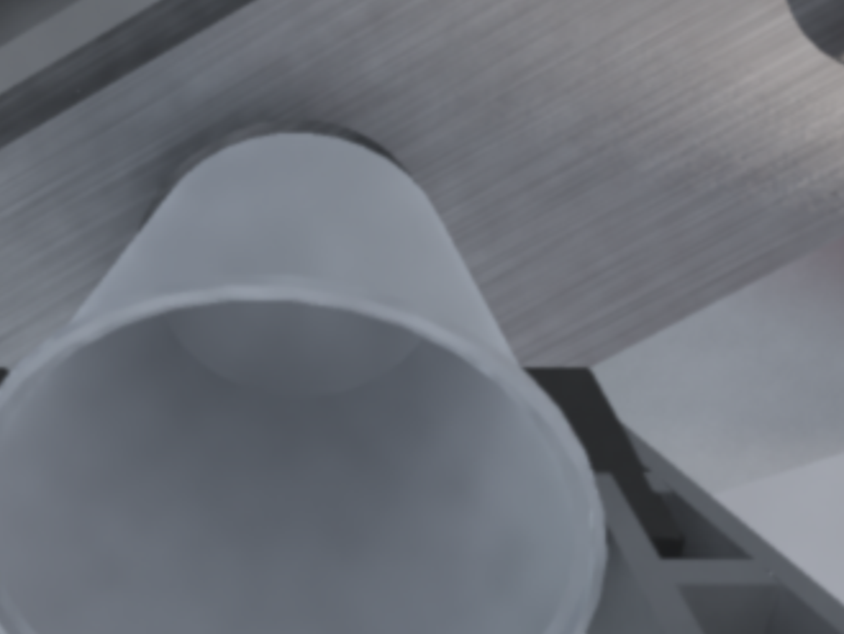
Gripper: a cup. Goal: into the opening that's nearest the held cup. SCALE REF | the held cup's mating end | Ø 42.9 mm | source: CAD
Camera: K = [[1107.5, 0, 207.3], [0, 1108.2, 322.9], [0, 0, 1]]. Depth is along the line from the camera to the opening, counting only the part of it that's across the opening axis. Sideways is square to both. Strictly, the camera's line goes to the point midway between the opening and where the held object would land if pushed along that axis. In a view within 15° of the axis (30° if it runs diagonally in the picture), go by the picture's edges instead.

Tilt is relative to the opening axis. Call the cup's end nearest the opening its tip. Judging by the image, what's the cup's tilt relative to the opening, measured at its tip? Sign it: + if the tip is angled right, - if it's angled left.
15°

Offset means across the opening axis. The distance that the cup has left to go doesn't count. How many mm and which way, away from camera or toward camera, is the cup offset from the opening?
2.6 mm toward the camera.

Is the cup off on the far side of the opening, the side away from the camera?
No
